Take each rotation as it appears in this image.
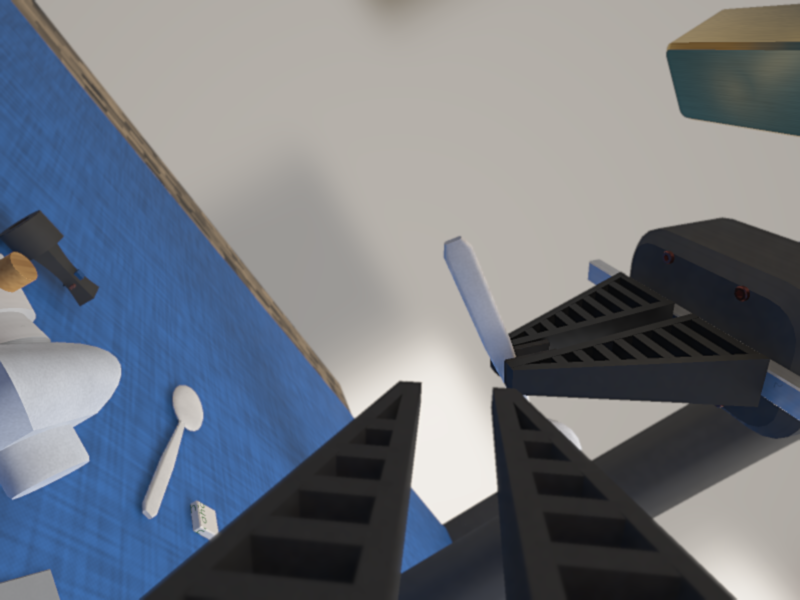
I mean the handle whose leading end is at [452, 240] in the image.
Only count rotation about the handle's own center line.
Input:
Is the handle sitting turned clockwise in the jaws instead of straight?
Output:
Yes
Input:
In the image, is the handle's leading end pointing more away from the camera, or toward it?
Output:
Toward
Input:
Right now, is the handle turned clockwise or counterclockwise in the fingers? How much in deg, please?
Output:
Clockwise, 16 degrees
